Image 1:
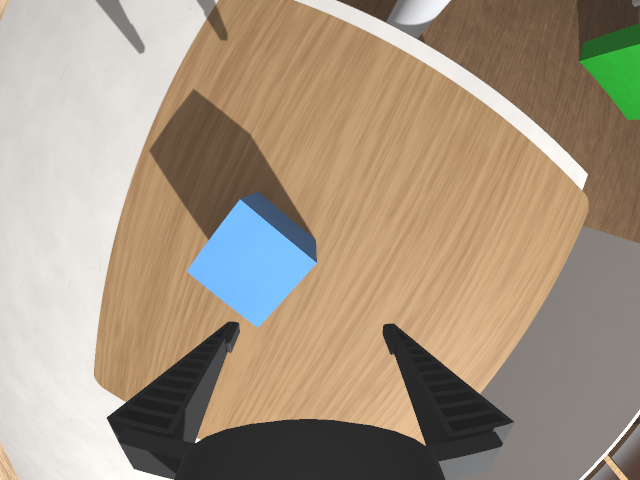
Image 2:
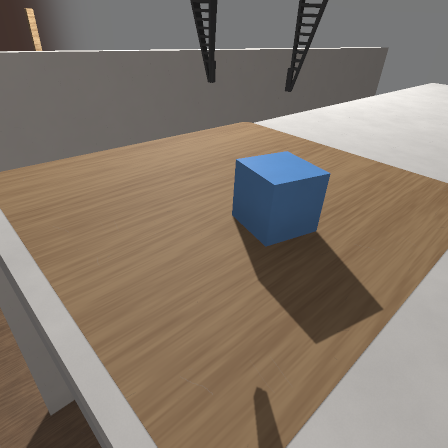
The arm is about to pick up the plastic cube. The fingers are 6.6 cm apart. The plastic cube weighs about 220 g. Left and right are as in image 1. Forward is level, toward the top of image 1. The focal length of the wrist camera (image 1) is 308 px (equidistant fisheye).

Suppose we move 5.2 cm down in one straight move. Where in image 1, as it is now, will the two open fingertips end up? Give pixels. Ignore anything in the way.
[258, 286] and [365, 287]

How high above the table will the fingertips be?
7.5 cm

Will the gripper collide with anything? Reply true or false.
false

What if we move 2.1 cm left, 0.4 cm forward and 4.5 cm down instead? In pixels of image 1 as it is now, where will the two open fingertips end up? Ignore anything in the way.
[222, 283] and [332, 285]

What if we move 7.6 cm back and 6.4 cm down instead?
[269, 372] and [356, 373]

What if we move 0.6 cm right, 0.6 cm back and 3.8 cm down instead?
[265, 304] and [379, 305]
